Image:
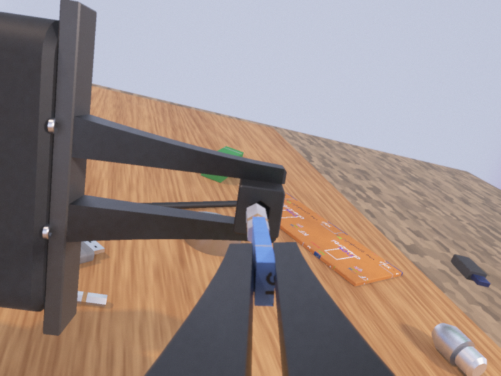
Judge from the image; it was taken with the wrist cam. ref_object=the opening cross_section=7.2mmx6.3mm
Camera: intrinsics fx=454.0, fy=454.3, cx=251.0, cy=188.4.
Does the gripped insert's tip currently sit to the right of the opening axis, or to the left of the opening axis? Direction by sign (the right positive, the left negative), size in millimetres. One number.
-1
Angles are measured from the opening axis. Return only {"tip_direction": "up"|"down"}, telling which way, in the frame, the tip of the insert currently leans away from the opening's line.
{"tip_direction": "up"}
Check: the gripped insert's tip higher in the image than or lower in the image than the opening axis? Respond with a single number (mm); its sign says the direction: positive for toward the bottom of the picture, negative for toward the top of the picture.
-1
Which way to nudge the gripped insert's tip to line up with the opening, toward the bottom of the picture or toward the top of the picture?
Down
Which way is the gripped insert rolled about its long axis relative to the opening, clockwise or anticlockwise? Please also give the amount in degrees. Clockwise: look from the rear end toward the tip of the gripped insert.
Anticlockwise, 6 degrees
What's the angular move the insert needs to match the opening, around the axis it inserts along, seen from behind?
6 degrees clockwise
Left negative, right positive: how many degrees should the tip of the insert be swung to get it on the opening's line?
2°
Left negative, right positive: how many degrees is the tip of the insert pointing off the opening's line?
-2°
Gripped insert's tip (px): x=255, y=213
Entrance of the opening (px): x=258, y=212
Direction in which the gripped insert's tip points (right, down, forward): [-0.03, -0.25, 0.97]
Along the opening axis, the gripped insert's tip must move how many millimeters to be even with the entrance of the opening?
Hard to tell when looking along the axis: about 0 to 8 mm. A side view would settle it.
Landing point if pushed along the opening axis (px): x=255, y=208
